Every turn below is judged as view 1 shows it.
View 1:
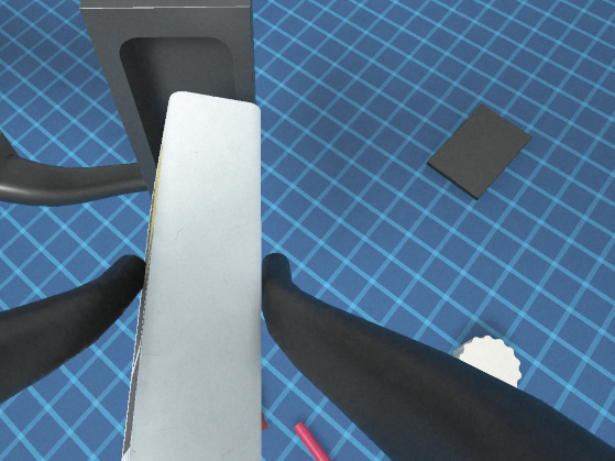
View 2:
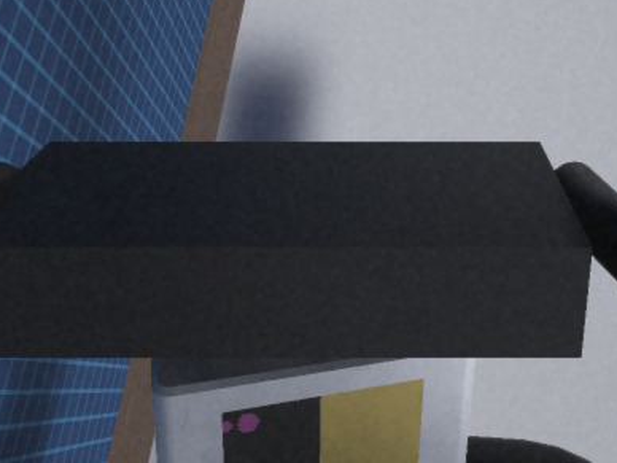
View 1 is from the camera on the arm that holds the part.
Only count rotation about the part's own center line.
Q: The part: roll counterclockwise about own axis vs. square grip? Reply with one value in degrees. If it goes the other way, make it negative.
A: -16
